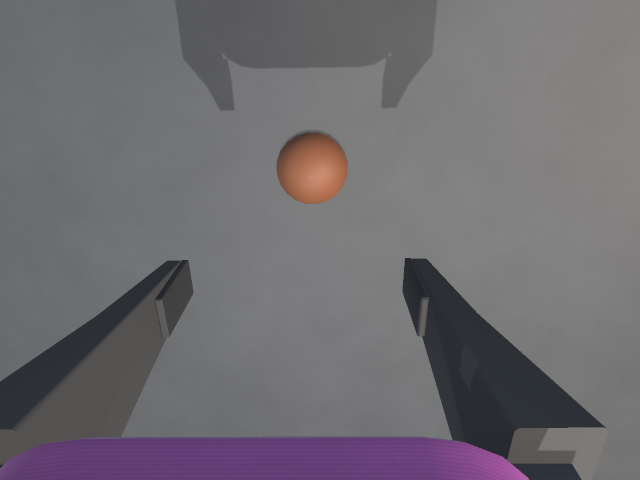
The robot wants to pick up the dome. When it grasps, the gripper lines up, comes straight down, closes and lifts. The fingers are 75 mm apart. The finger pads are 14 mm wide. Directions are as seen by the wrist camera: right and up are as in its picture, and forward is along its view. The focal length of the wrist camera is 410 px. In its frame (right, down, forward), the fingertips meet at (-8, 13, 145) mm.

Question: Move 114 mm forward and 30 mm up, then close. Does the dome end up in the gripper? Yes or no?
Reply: No
